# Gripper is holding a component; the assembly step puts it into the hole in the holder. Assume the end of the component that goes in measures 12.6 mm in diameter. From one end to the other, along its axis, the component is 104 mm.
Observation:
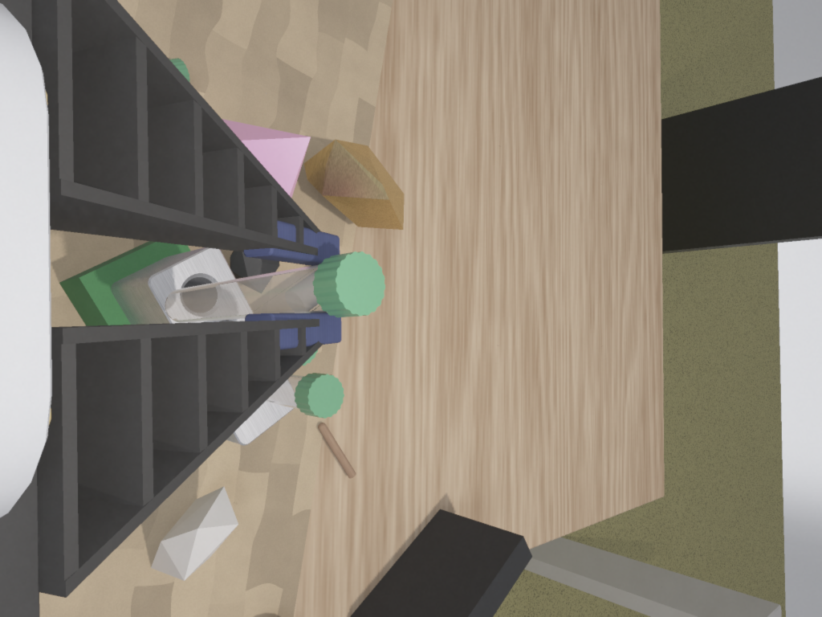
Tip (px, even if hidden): (181, 306)
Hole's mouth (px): (201, 294)
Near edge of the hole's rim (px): (183, 296)
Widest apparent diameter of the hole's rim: 36 px
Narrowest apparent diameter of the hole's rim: 35 px
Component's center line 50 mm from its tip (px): (249, 297)
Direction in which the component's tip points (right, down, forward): [-0.70, 0.06, 0.71]
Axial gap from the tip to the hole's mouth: 17.6 mm
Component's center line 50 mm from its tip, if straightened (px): (243, 301)
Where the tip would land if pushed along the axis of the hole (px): (163, 307)
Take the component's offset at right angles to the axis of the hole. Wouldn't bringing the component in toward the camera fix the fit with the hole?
No
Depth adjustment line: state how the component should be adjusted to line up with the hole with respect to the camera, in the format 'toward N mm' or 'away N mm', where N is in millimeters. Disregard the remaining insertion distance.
away 15.7 mm
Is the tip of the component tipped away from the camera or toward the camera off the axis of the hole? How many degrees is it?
Toward, 2°
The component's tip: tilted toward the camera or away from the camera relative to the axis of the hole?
Toward
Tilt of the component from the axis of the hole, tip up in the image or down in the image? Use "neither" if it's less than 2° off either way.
neither
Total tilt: 3°
